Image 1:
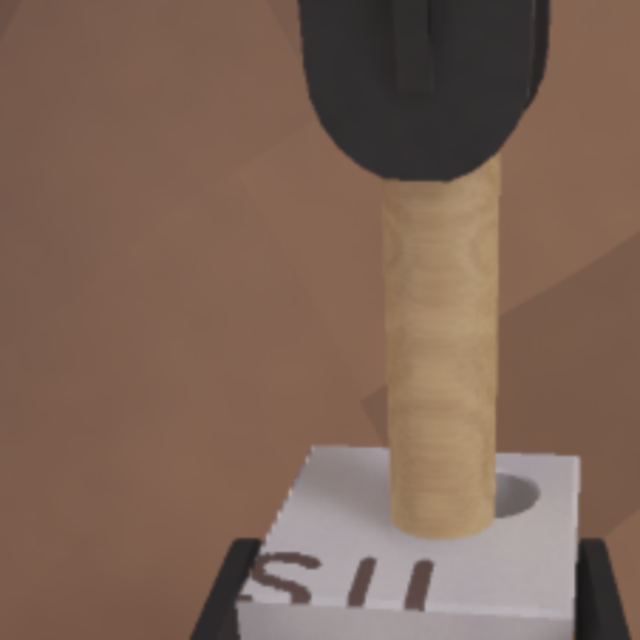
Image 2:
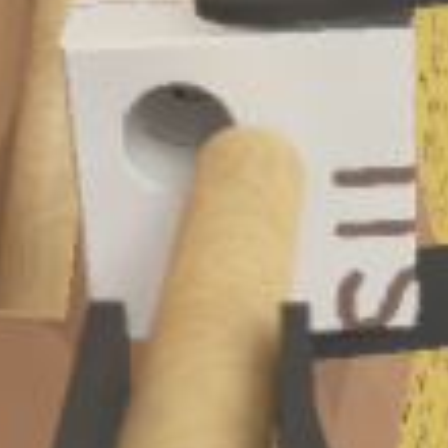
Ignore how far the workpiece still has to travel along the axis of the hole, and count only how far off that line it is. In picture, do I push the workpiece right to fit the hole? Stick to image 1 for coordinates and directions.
Yes
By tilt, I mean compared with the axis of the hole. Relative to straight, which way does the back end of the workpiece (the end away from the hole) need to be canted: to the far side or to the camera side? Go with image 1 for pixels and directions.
Camera side
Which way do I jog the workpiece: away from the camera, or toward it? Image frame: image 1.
away
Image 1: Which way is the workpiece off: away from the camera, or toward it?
toward
